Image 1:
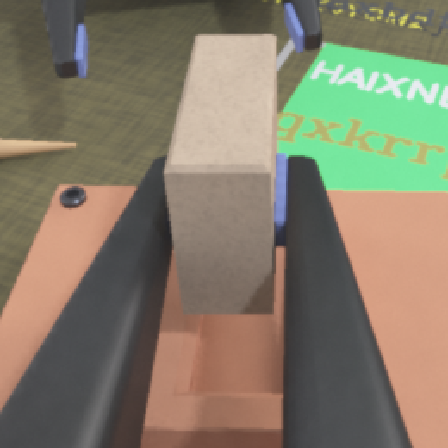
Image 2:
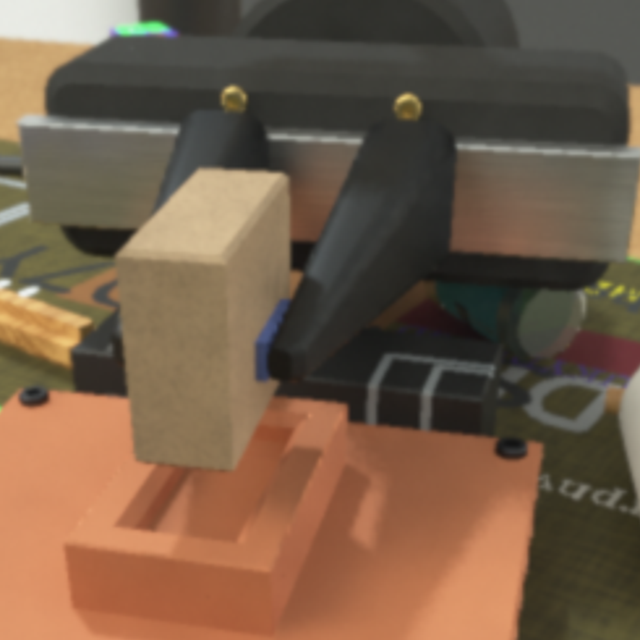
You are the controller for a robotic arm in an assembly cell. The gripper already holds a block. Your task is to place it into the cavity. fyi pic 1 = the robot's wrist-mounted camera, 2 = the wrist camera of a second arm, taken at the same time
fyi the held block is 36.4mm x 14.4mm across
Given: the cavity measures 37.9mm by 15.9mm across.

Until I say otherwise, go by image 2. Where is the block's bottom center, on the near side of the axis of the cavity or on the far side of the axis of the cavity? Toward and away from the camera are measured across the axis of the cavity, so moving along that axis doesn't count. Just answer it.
near side
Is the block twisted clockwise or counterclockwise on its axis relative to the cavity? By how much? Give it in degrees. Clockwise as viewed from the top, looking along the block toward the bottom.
counterclockwise, 1.4°
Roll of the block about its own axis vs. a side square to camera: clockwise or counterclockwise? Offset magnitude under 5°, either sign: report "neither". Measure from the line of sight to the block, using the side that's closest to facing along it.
clockwise
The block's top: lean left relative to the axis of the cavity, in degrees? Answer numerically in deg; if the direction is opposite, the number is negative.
+0.2
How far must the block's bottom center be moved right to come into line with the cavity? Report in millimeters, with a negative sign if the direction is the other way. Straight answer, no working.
0
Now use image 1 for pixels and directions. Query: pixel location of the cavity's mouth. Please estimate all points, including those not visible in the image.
(245, 290)
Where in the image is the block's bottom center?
(236, 232)
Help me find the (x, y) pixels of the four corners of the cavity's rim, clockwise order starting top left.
(215, 215), (291, 216), (285, 386), (187, 384)
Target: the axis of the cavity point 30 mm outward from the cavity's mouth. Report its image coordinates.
(238, 167)
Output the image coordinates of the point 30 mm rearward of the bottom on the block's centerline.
(227, 96)
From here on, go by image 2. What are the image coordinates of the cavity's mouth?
(219, 465)
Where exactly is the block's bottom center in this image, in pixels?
(218, 411)
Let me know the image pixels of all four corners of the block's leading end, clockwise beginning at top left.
(209, 360), (284, 366), (229, 472), (142, 463)
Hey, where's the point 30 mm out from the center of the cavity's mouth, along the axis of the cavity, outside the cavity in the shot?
(210, 284)
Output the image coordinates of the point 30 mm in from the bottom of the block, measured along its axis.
(209, 214)
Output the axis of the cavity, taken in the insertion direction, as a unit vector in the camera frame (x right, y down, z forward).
[0.00, 0.83, 0.56]
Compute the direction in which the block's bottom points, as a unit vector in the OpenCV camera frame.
[0.01, 0.82, 0.57]
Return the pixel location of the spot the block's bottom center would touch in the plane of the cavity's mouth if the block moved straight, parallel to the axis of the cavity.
(221, 477)
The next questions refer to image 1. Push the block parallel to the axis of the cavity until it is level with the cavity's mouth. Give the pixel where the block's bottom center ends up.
(239, 275)
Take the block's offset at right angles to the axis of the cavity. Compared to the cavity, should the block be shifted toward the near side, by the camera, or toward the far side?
Toward the near side, 4 mm.
